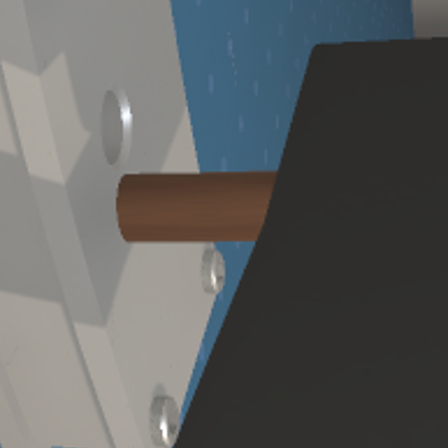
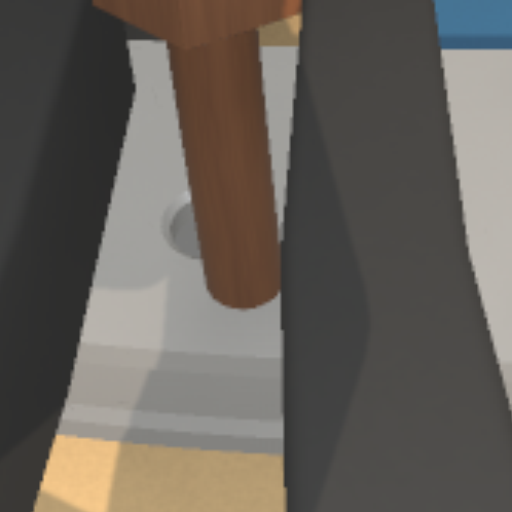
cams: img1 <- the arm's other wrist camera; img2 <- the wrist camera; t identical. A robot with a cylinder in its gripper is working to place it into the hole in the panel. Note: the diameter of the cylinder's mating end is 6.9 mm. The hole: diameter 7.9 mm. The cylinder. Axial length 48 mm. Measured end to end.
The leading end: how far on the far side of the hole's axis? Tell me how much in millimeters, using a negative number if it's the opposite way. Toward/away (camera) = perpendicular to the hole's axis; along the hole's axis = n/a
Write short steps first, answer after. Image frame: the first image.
The first image: leading end at x=127, y=208, hole at x=116, y=127
The second image: leading end at x=244, y=279, hole at x=210, y=222
Let g be the gap along the axis, d the offset away from the first image's camera, and s the offset downward in the first image
s ≈ 8.3 mm
In the first image it looks 0.8 mm out along the axis: 0.94 g + 0.35 d - 0.01 s = 0.8
In the second image it looks 2.1 mm across the axis (right is positive): 0.71 d + 0.7 s = 2.1
Solving: g = 2.9 mm, d = -5.2 mm
=> -5.2
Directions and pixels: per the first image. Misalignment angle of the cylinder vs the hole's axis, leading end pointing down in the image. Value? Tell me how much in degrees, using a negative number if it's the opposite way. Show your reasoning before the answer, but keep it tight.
Leading end at x=127, y=208
10 mm back along its center line: x=223, y=206
If it were straight, that would be at x=223, y=208
The difference has a component of 1.4 px up in the image
At about 10.14 px/mm, that's 1.4 / 10.14 = 0.1 mm
Its rear end leans asin(0.1 / 10) = 1° that way, so its leading end points down in the image
=> 1
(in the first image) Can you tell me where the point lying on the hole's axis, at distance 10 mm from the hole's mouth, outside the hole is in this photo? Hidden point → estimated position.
x=206, y=126
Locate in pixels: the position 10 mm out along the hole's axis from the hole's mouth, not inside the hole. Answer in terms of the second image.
x=199, y=154
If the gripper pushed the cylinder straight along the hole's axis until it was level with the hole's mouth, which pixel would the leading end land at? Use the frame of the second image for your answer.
x=247, y=297
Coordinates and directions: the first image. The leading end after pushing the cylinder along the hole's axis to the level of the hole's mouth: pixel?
x=100, y=207
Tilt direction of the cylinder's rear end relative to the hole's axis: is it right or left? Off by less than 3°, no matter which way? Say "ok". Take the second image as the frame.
ok
